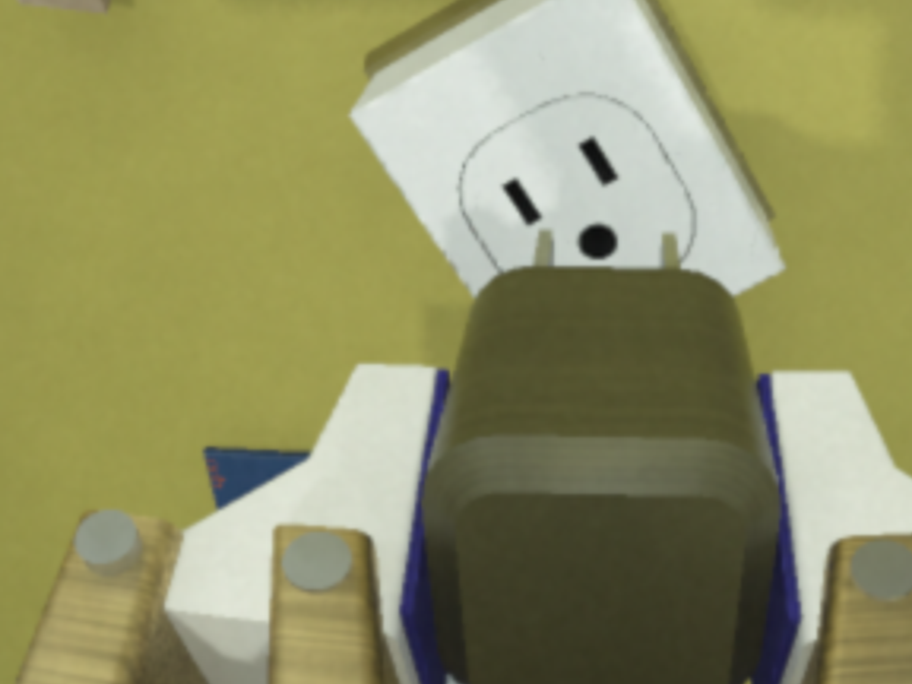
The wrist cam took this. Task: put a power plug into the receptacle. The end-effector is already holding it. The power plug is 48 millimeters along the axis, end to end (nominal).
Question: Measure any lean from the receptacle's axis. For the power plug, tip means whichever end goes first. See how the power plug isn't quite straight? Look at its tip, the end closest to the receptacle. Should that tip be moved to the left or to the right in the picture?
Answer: Left
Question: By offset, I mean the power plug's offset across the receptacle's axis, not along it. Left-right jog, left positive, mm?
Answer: 3 mm
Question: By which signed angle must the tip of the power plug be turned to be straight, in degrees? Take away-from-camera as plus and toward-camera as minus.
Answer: -2°
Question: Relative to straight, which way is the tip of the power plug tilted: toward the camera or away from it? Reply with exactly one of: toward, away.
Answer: away
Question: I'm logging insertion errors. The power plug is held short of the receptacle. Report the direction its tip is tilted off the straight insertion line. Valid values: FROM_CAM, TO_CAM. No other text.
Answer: FROM_CAM
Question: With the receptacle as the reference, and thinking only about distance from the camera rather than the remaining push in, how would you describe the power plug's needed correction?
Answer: Further from the camera
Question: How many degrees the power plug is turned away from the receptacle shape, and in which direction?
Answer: 30° clockwise
